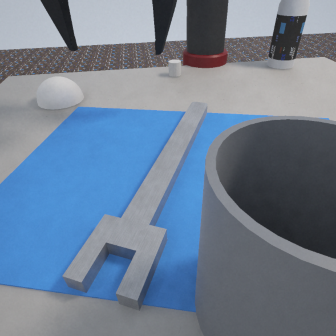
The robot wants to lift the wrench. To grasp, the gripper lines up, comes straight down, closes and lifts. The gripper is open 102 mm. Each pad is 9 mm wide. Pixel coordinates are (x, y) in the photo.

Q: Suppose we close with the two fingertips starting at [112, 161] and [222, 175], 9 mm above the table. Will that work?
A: Yes.
